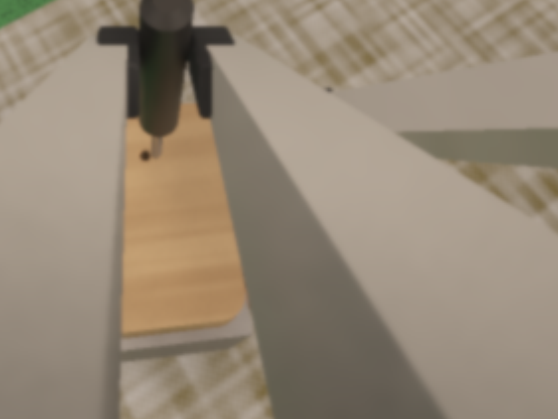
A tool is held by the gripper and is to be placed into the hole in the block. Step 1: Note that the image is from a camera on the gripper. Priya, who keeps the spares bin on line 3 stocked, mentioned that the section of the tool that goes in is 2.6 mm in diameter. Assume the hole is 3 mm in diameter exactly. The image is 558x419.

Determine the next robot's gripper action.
Swing the tool's tail end 2° left and 2° toward the camera, pivoting on its tip. Move the tool 3 mm left and 5 mm away from the camera. Then push it straight in.

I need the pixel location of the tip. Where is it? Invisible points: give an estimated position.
(155, 158)

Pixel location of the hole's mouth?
(144, 155)

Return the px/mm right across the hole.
3.8

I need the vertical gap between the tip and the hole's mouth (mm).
15 mm

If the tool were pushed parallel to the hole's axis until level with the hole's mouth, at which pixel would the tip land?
(156, 175)

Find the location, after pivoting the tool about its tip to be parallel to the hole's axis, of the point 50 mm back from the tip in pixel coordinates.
(151, 75)
